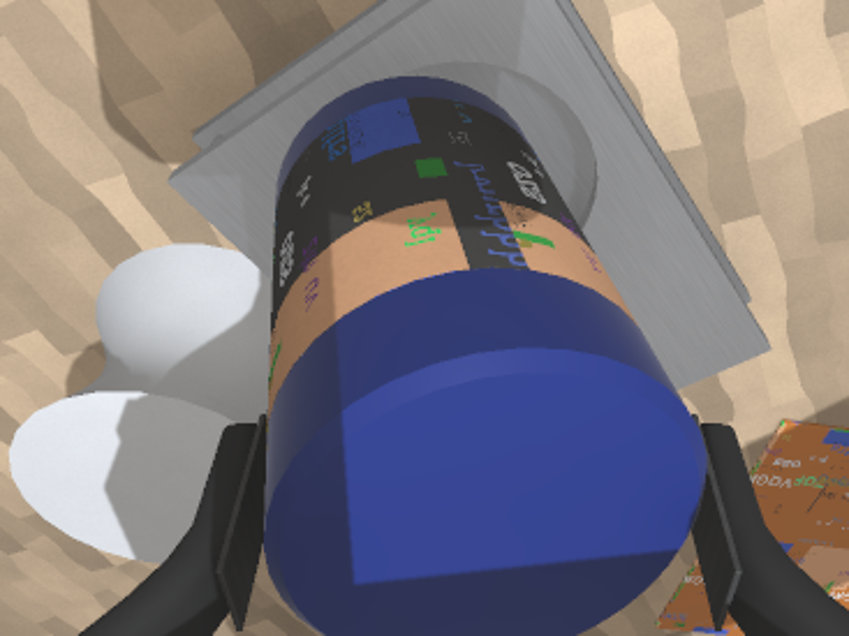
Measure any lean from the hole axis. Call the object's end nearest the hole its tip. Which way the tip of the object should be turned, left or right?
It should be turned to the right.
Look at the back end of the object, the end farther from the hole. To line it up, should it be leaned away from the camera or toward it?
Away
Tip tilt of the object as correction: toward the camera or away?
As correction, the tip should be tilted 6° toward the camera.
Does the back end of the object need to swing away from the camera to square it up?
Yes
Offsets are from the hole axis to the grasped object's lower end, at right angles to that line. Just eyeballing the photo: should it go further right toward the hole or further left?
It should go further right.
